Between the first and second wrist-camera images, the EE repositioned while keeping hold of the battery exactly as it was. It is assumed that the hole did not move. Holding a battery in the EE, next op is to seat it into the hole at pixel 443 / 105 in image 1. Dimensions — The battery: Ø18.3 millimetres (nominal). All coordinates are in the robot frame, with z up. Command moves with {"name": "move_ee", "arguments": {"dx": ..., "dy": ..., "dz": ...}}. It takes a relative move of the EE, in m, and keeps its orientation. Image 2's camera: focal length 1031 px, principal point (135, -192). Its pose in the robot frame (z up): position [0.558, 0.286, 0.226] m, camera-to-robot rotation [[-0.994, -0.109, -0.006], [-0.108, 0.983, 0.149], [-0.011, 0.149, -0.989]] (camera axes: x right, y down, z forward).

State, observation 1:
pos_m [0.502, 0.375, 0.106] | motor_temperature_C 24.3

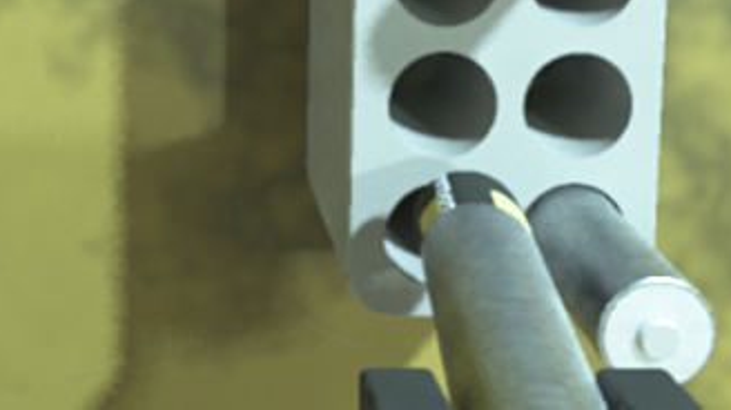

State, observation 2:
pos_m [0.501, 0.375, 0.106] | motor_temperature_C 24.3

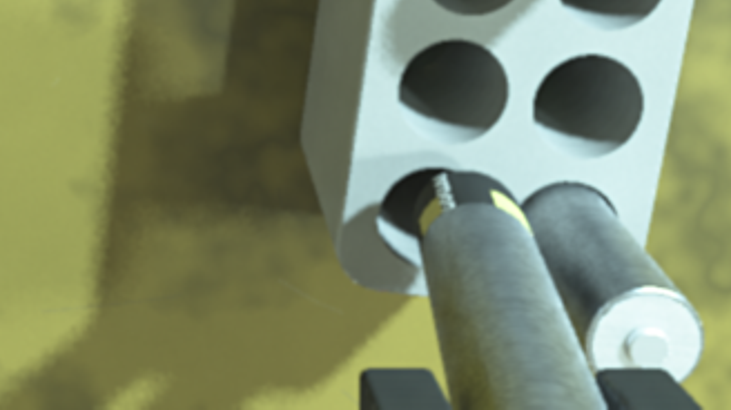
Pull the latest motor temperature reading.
24.3 C
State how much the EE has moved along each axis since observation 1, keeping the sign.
[-0.001, 0.000, 0.000]
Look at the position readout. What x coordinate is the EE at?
0.501
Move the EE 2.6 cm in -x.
{"name": "move_ee", "arguments": {"dx": -0.026, "dy": 0.000, "dz": 0.000}}
